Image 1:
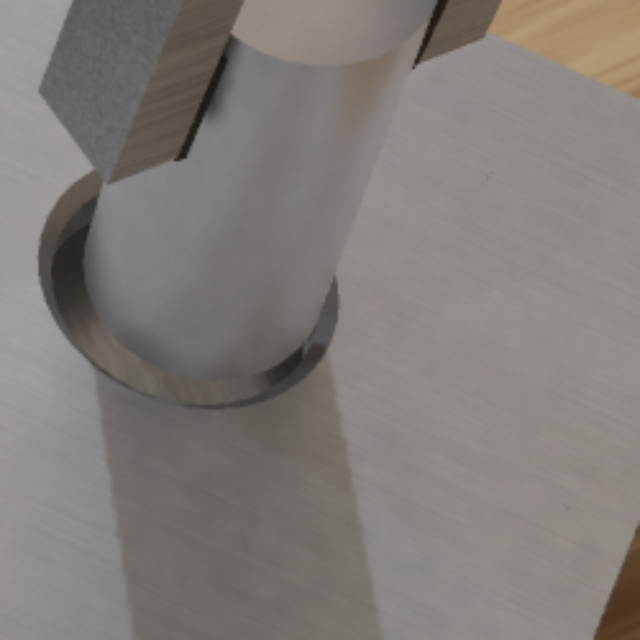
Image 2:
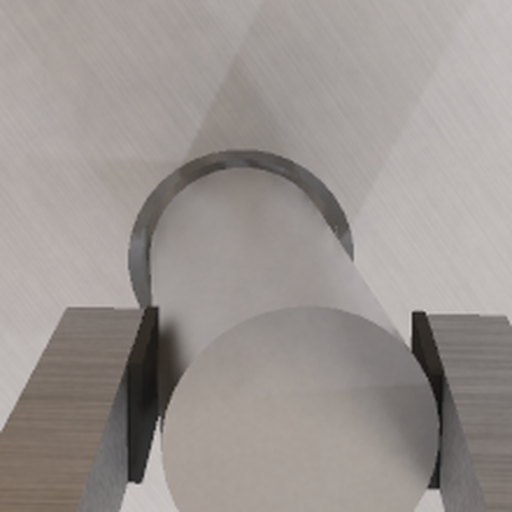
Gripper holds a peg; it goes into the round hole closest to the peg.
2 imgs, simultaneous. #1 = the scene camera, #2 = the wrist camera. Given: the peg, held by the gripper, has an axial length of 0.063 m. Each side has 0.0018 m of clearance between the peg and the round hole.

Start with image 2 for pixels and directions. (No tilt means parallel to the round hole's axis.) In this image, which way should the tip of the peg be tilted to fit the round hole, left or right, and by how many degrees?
Right, 5 degrees
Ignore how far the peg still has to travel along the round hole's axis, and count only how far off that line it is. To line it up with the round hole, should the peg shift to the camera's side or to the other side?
the other side
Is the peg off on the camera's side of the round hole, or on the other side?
the camera's side
